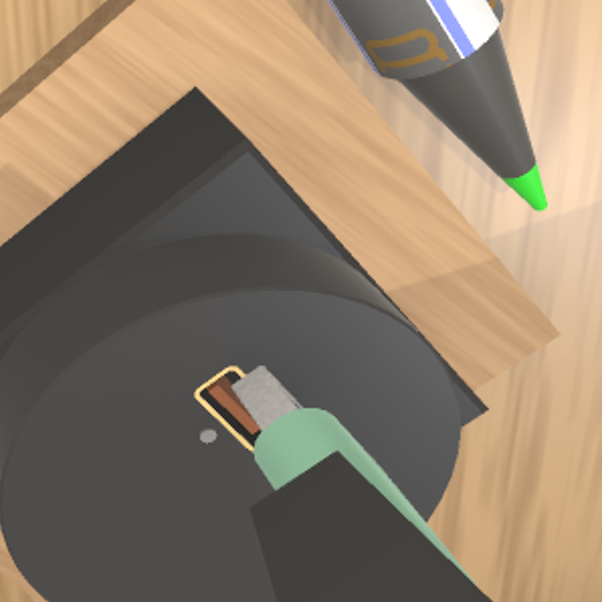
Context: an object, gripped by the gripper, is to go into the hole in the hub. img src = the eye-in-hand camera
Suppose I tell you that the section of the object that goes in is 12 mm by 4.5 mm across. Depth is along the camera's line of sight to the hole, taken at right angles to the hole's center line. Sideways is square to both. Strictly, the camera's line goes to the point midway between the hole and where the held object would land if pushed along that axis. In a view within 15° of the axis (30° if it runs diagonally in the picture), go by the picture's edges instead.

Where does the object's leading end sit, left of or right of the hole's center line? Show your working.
Leading end at (272,403), hole at (243,409)
Gap along the axis ≈ 2.1 mm
Pushed straight in, it lands at (265,393)
Its miss has a component of 27.5 px right
Scale that way ≈ 8.53 px/mm
Offset = 27.5 / 8.53 = 3.2 mm
Answer: Right
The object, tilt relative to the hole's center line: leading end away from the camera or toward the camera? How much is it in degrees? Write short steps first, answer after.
If it were straight, the object would be seen about 43° from end-on
It's seen about 42° from end-on
Its back end leans 43 - 42 = 1° toward the camera, so its leading end points away from the camera
Answer: Away, 1°
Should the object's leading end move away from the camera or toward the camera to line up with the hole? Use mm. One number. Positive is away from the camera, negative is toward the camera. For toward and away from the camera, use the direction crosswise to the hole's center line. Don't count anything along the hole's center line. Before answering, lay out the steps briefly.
Leading end at (272,403), hole at (243,409)
Gap along the axis ≈ 2.1 mm
Pushed straight in, it lands at (265,393)
Its miss has a component of 3.5 px toward the camera
Scale that way ≈ 6.27 px/mm
Offset = 3.5 / 6.27 = 0.6 mm
Answer: 0.6
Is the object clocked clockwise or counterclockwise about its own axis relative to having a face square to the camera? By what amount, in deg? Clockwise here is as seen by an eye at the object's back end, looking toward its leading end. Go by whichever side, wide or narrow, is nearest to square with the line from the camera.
Counterclockwise, 5°
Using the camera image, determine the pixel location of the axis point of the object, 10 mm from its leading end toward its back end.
(309,452)
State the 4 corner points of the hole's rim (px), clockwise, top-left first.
(197,393), (232,368), (289,425), (254,449)
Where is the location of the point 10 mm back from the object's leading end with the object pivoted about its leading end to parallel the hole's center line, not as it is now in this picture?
(308,453)
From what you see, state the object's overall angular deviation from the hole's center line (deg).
1°
